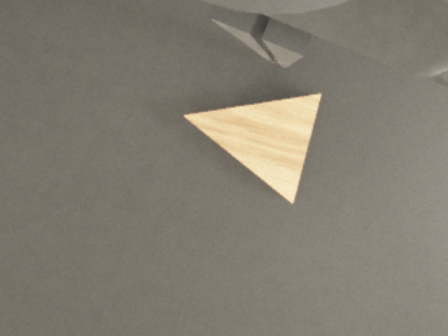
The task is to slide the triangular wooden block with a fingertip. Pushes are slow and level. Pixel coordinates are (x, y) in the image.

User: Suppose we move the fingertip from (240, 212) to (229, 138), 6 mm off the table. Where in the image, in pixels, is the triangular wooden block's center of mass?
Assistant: (266, 137)

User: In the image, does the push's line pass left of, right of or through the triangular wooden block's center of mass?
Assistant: Left of it

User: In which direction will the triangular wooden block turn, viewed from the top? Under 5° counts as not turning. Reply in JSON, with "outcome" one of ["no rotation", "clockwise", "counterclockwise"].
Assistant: {"outcome": "clockwise"}
